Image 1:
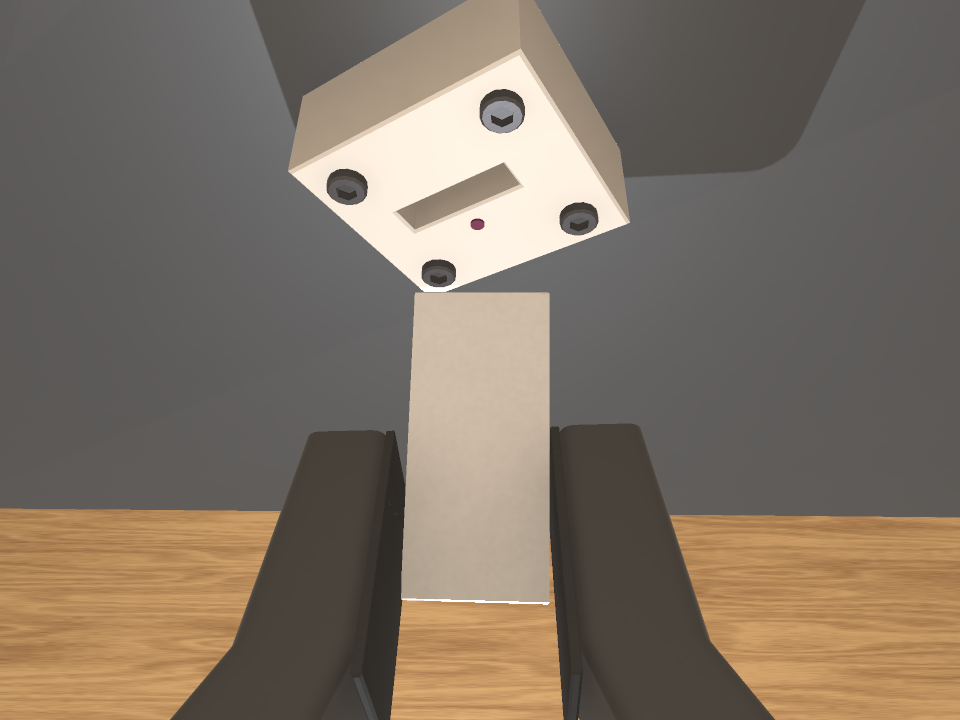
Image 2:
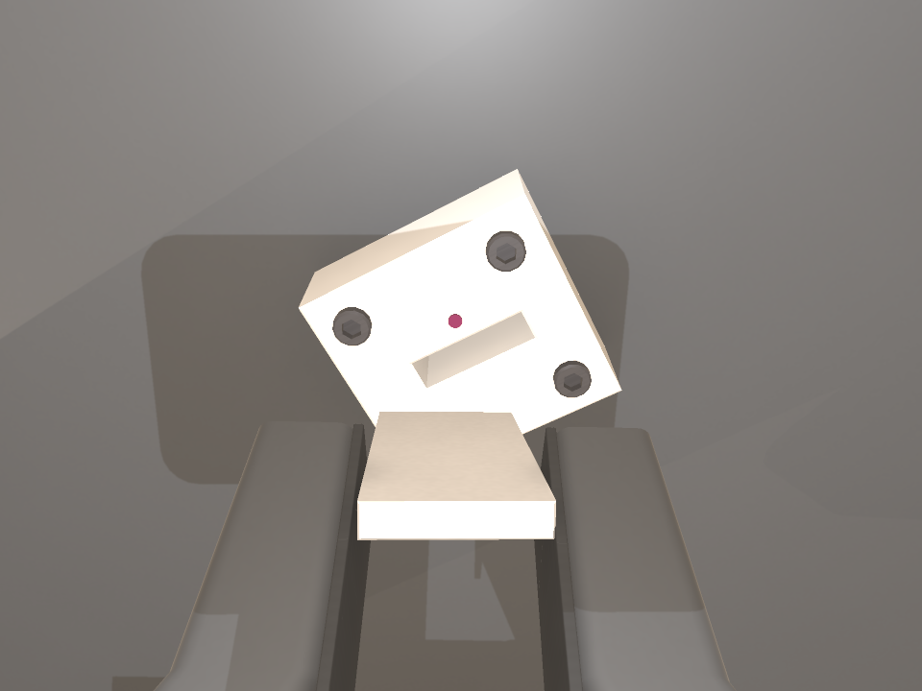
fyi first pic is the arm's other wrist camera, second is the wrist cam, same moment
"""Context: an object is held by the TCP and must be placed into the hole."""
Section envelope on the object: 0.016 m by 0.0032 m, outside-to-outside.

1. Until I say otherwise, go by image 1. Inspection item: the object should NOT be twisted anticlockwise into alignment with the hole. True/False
False
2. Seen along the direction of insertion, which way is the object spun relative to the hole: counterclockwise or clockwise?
It's spun clockwise.
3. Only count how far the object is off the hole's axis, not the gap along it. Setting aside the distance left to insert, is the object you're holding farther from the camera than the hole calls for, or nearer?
Nearer
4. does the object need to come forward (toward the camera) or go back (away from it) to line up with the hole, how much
back, 1.9 mm
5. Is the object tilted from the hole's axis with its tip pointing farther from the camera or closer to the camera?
closer
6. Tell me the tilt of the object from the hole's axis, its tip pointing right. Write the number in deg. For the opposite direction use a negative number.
+0.7
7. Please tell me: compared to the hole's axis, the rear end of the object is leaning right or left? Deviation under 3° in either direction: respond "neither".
neither
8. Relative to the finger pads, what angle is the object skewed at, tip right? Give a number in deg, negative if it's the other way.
+2.4
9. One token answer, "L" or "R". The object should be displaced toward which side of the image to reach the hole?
L
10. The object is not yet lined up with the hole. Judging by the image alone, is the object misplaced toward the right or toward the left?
Toward the right
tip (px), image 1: (482, 295)
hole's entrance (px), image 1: (456, 200)
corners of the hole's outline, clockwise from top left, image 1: (395, 213), (503, 164), (520, 186), (414, 231)
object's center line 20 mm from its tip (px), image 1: (478, 462)
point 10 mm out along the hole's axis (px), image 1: (455, 257)
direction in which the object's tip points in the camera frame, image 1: [0.02, -0.97, 0.24]
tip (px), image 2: (445, 424)
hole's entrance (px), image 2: (473, 351)
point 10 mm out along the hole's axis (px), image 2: (474, 384)
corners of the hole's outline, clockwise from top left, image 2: (411, 364), (521, 312), (535, 339), (426, 389)
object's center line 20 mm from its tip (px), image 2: (450, 469)
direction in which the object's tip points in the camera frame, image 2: [-0.04, -0.13, 0.99]
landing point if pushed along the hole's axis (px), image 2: (447, 362)
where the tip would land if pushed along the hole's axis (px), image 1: (482, 190)
